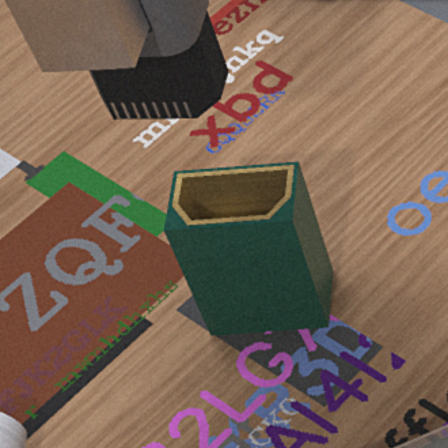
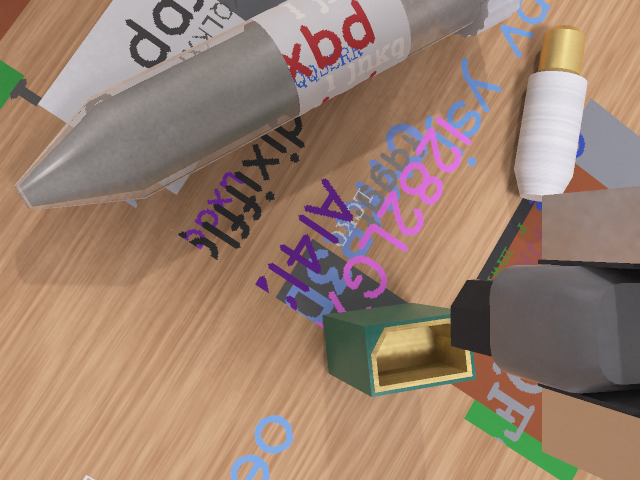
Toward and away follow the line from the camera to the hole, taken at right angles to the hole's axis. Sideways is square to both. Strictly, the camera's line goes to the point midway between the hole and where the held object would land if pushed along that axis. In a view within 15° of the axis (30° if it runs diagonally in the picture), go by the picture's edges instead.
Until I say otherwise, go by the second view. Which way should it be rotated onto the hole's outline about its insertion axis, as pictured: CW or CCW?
CCW

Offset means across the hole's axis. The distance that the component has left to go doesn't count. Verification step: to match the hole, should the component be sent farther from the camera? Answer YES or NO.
YES

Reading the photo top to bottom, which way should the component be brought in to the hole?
Toward the bottom

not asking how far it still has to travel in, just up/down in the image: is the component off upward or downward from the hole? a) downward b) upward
b

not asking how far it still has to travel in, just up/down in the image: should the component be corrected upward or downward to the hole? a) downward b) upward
a
